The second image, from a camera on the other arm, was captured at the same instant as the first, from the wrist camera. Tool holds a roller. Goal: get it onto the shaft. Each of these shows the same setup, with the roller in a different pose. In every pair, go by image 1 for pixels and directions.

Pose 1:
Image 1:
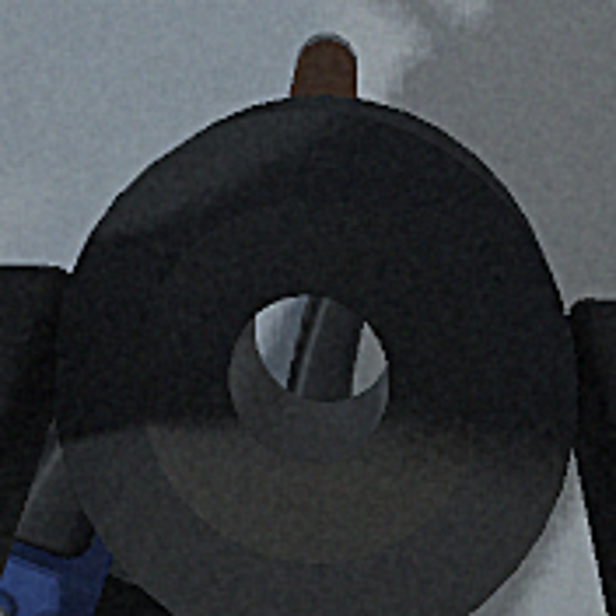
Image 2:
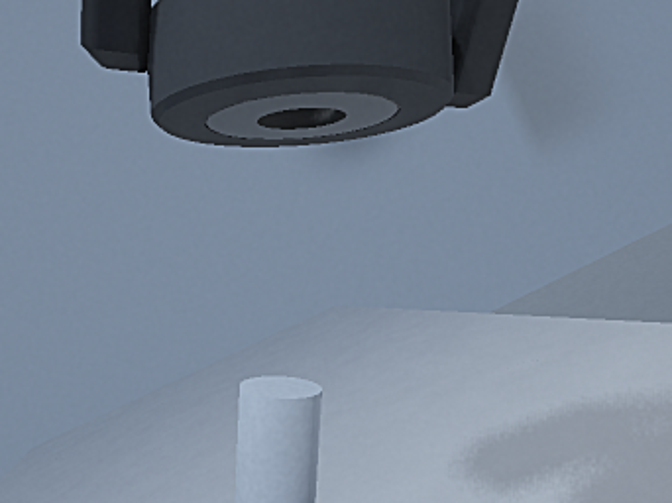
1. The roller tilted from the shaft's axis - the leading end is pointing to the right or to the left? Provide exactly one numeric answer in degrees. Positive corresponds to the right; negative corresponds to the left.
5.1
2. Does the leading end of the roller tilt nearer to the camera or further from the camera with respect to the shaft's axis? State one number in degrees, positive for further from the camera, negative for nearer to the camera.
5.7
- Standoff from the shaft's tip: 31.8 mm

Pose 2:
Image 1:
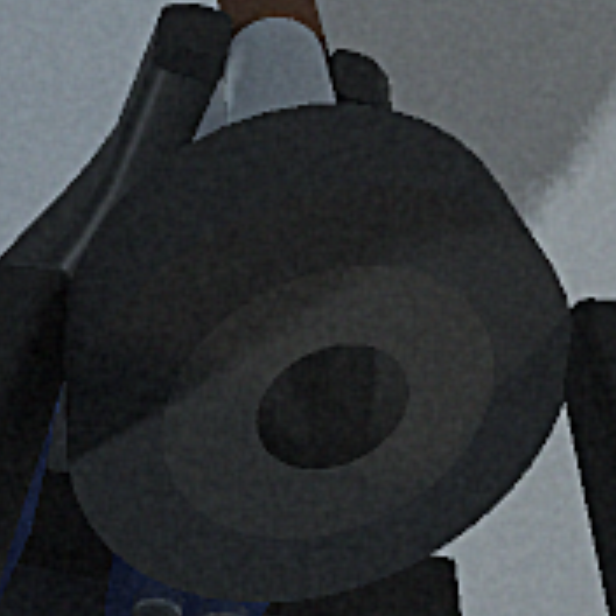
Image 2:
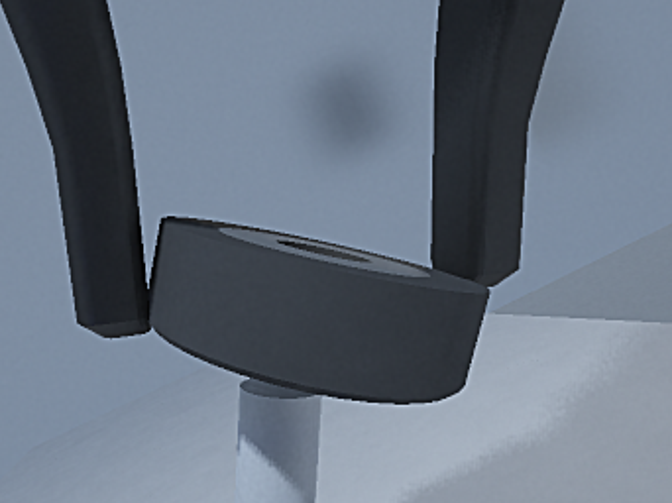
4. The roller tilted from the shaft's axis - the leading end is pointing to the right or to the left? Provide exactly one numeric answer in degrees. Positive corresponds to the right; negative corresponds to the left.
-7.3
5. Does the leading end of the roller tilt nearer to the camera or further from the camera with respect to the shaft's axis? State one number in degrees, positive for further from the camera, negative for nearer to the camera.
-6.1
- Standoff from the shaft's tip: 6.3 mm

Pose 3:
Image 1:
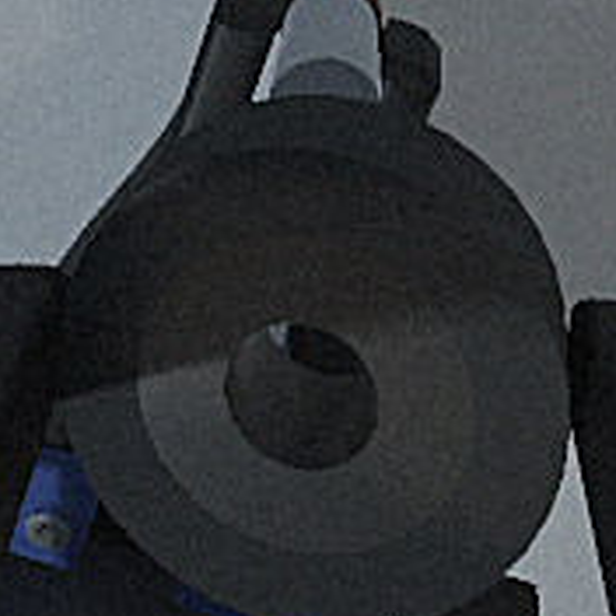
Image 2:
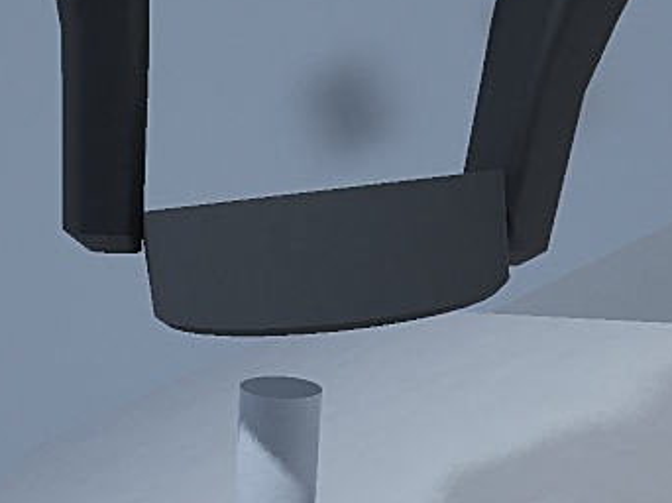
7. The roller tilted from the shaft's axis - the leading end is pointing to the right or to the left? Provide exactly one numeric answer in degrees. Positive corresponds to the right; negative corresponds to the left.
9.6
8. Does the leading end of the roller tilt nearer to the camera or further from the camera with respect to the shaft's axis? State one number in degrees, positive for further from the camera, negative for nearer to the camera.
0.5
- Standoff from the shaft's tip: 12.4 mm

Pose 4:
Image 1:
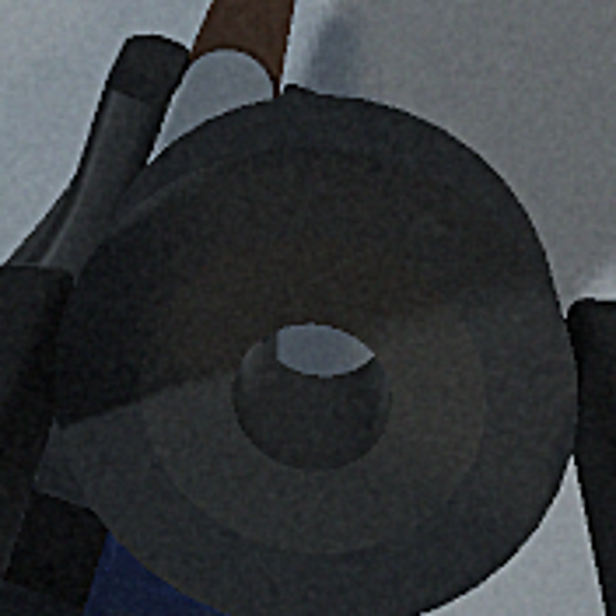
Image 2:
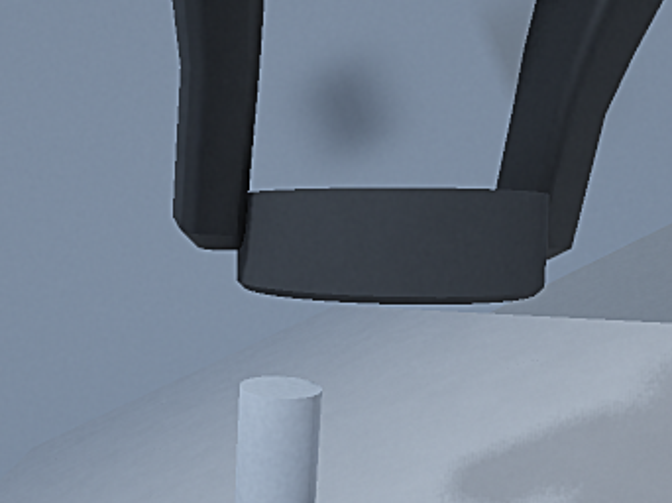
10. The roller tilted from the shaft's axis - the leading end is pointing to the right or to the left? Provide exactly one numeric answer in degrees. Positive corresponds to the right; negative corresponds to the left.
2.1
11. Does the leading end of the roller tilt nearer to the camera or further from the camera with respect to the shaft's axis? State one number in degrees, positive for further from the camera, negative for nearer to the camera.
0.9
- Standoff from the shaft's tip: 12.6 mm
